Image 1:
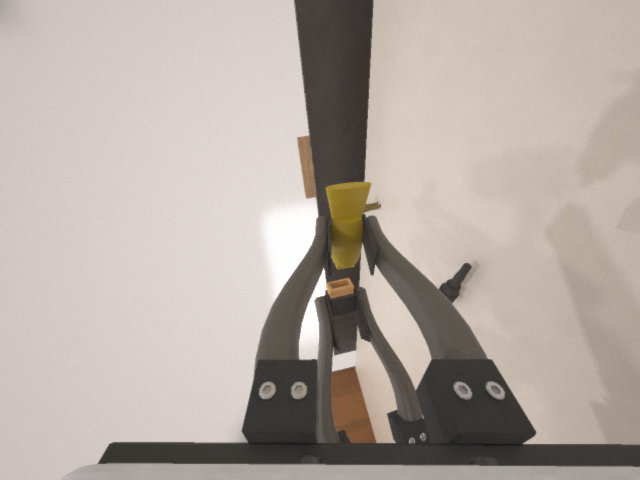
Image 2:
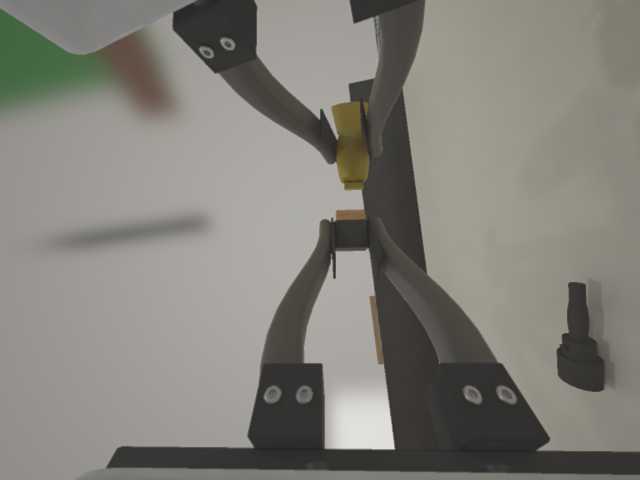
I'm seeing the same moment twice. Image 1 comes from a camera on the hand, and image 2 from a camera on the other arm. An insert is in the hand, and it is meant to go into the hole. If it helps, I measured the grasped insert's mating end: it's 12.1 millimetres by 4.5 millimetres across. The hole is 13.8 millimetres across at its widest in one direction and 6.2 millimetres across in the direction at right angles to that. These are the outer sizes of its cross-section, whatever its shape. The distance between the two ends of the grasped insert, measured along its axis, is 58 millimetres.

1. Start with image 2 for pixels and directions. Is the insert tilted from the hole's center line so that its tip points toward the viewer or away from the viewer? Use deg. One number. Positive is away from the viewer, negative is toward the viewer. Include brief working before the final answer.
Tip at (353, 189)
50 mm back along its center line: (350, 117)
If it were straight, that would be at (350, 123)
The difference has a component of 6.6 px toward the viewer
At about 1.08 px/mm, that's 6.6 / 1.08 = 6.1 mm
Its rear end leans asin(6.1 / 50) = 7° that way, so its tip points away from the viewer
=> 7

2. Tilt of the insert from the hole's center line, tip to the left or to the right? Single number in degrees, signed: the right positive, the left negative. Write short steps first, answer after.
Tip at (353, 189)
50 mm back along its center line: (350, 117)
If it were straight, that would be at (350, 123)
The difference has a component of 0.9 px to the right
At about 1.49 px/mm, that's 0.9 / 1.49 = 0.6 mm
Its rear end leans asin(0.6 / 50) = 1° that way, so its tip points to the left
=> -1

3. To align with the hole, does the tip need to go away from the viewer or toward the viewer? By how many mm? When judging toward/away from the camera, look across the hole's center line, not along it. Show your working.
Image 2: tip at (353, 189), hole at (349, 212)
Image 1: tip at (344, 266), hole at (339, 284)
Let g be the gap along the axis, d the offset away from image 2's camera, and s the offset to the right in image 2
s ≈ 3.4 mm
In image 2 it looks 14.7 mm out along the axis: 0.94 g - 0.35 d = 14.7
In image 1 it looks 12.0 mm out along the axis: 0.78 g + 0.62 d + 0.14 s = 12.0
Solving: g = 15.4 mm, d = -0.7 mm
=> away, 0.7 mm

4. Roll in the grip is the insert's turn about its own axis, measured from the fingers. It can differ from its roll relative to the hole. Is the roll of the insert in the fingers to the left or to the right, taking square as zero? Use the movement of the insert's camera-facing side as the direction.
right

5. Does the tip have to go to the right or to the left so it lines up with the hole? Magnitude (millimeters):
left, 3.4 mm
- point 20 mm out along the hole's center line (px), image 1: (339, 260)
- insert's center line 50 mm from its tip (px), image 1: (348, 198)
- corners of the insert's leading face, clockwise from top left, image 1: (335, 265), (351, 262), (353, 266), (337, 269)
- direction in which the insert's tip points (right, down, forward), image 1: [0.02, 0.82, 0.57]
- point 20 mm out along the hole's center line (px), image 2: (348, 183)
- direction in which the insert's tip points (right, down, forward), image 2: [0.02, 0.99, -0.12]
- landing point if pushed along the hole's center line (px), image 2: (355, 211)
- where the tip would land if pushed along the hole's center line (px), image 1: (344, 284)
